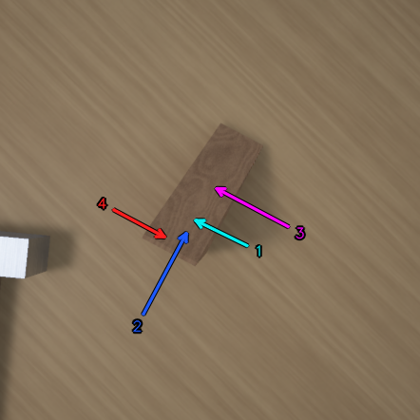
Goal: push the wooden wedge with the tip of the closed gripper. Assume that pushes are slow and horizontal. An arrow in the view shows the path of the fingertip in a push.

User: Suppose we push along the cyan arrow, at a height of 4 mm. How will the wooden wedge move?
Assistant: It slides, and turns clockwise by about 30° (seen from above).
